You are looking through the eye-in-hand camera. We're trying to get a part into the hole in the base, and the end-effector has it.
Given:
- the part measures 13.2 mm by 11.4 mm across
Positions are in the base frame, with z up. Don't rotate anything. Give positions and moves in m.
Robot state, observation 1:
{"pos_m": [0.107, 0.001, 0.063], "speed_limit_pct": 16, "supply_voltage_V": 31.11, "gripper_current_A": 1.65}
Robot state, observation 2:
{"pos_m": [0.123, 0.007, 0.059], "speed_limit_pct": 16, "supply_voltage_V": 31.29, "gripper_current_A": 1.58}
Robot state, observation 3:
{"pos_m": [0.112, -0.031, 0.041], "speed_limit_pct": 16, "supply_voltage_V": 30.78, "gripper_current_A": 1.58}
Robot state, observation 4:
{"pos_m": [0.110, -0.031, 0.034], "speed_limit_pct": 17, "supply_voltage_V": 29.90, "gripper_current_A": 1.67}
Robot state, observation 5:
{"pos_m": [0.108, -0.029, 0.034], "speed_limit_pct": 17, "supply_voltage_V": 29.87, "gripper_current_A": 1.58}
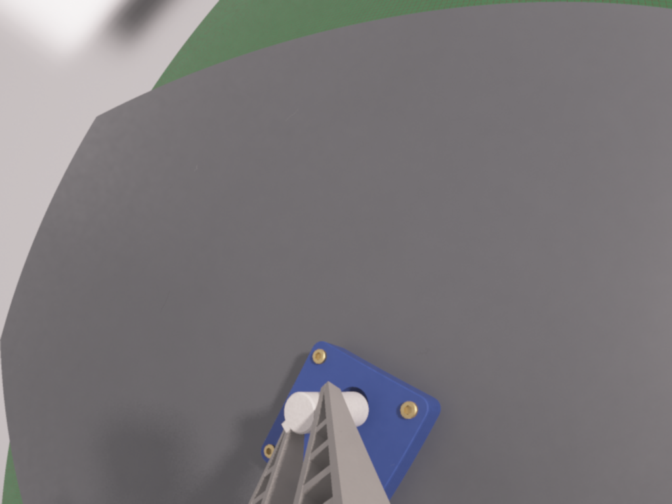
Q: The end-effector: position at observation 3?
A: [0.112, -0.031, 0.041]

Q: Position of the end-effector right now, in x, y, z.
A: [0.108, -0.029, 0.034]

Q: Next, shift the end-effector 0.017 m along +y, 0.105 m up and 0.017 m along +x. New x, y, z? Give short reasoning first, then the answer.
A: Now at [0.108, -0.029, 0.034]
Move by [0.017, 0.017, 0.105]
x: 0.108 + 0.017 = 0.125
y: -0.029 + 0.017 = -0.012
z: 0.034 + 0.105 = 0.139
Final answer: [0.125, -0.012, 0.139]

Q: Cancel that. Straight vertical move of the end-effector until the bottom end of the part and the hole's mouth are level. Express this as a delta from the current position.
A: [0.000, 0.000, -0.004]
